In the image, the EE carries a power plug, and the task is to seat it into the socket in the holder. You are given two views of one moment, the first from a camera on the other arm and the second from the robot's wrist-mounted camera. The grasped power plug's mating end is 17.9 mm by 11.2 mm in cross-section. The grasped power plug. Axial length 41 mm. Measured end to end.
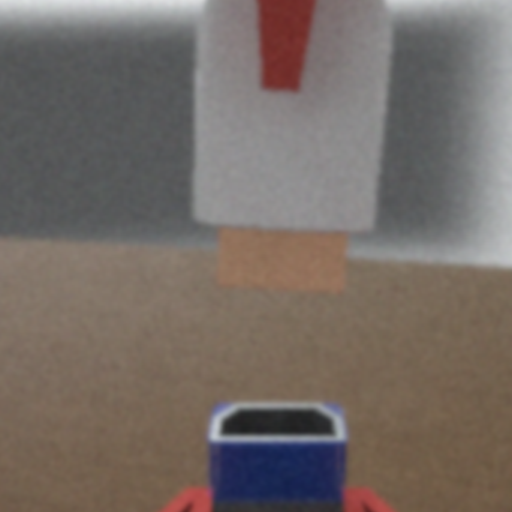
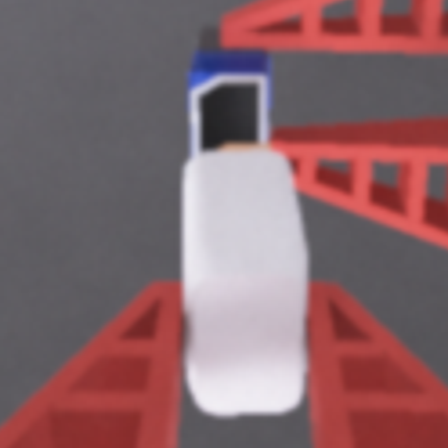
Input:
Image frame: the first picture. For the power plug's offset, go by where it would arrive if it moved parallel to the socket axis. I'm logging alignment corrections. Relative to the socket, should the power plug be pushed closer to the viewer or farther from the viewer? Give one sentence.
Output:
It should be pushed farther from the viewer.
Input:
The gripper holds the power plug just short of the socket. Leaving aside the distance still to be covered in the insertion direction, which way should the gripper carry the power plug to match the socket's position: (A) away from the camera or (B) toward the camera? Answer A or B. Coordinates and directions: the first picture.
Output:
A
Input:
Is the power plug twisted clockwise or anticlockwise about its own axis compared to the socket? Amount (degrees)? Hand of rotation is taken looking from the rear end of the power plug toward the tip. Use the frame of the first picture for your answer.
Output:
0°
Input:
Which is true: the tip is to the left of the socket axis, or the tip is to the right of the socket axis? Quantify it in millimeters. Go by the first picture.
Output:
Right, 0.4 mm
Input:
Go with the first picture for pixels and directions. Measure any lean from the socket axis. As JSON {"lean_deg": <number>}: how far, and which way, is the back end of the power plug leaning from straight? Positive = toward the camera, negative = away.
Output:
{"lean_deg": 5}
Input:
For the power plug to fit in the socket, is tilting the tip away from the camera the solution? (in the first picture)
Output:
No
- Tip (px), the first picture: (280, 277)
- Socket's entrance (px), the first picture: (277, 421)
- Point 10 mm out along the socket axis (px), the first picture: (277, 363)
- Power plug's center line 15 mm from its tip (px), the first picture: (285, 177)
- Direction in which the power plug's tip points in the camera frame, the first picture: [-0.05, 0.93, 0.37]
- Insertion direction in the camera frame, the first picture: [0.00, 0.96, 0.29]
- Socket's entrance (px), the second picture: (228, 125)
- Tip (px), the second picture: (235, 192)
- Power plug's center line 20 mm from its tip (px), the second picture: (241, 257)
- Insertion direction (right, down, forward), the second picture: [0.06, -0.44, 0.90]
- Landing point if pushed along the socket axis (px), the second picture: (242, 123)
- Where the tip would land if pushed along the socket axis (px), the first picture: (280, 428)
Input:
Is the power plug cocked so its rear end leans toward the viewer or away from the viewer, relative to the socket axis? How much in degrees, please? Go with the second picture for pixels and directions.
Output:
Toward, 4°
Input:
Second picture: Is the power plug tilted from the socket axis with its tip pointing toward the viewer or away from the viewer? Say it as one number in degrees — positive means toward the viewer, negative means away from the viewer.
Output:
-4
